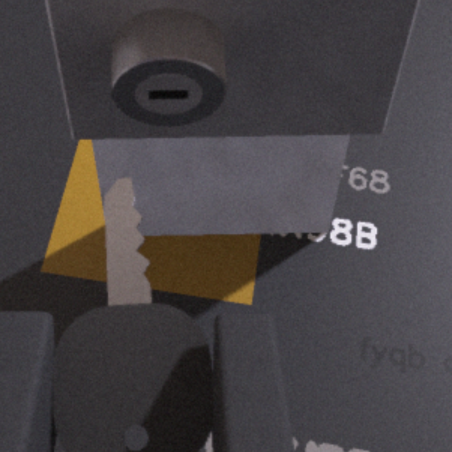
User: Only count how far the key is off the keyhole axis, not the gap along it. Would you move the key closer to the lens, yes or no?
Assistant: No
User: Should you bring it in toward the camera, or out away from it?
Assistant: Out away from it
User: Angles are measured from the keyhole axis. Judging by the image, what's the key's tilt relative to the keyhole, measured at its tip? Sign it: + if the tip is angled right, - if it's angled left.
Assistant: -3.6°
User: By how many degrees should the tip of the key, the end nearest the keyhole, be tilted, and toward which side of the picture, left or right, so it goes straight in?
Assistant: 3.6° to the right
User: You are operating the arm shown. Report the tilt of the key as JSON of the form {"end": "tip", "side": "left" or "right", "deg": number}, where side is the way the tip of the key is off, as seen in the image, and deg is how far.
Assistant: {"end": "tip", "side": "left", "deg": 3.6}
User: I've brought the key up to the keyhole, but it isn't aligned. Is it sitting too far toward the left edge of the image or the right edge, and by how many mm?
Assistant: The left edge, 7.8 mm
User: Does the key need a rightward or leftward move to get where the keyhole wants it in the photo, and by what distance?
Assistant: Rightward, 7.8 mm
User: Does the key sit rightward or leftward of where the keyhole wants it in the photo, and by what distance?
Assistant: Leftward, 7.8 mm
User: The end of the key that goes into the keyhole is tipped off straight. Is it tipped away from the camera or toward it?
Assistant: toward
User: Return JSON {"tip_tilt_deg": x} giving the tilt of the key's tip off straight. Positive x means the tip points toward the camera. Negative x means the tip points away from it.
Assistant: {"tip_tilt_deg": 20.3}
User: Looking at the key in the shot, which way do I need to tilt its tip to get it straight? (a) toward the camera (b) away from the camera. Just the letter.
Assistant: b
